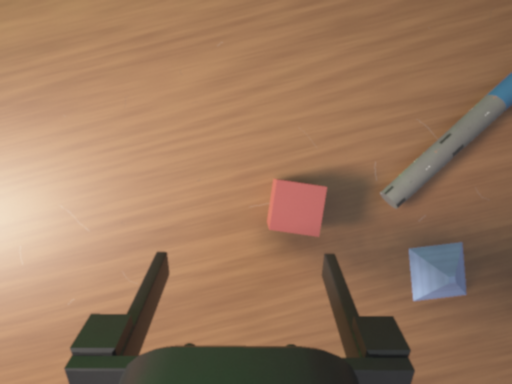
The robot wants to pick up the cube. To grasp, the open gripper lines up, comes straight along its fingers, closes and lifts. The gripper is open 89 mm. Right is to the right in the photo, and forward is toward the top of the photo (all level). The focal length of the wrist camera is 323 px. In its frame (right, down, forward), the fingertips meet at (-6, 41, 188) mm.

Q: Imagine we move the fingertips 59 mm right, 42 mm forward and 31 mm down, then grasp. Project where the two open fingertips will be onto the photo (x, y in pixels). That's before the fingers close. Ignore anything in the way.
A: (267, 187) and (400, 189)

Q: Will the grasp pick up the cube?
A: Yes

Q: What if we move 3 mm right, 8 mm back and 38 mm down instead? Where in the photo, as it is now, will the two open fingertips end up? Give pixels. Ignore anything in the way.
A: (188, 258) and (315, 259)

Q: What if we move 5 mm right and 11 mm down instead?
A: (181, 257) and (326, 258)
